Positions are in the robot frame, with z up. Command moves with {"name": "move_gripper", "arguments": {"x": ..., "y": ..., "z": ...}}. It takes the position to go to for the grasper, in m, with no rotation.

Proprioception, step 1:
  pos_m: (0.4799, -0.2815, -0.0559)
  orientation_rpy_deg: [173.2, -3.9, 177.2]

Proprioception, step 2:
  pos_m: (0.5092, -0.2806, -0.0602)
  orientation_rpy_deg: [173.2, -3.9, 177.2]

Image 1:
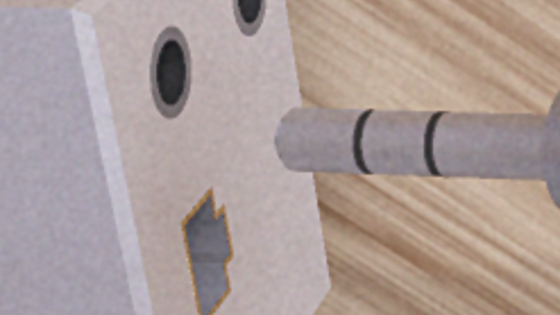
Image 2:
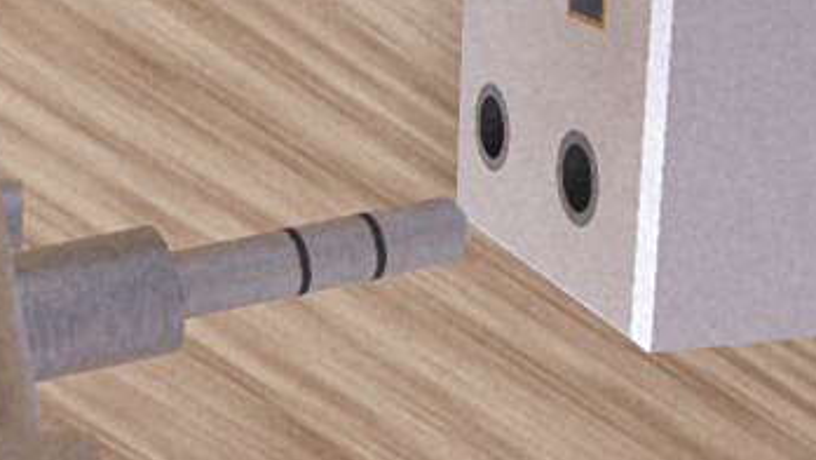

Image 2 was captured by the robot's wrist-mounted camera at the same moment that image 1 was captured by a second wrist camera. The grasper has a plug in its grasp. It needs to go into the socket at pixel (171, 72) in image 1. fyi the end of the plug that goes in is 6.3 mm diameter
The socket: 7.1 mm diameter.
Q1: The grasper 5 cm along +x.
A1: {"name": "move_gripper", "arguments": {"x": 0.5592, "y": -0.2806, "z": -0.0602}}
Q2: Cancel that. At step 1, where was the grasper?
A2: (0.4799, -0.2815, -0.0559)
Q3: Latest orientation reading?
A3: [173.2, -3.9, 177.2]
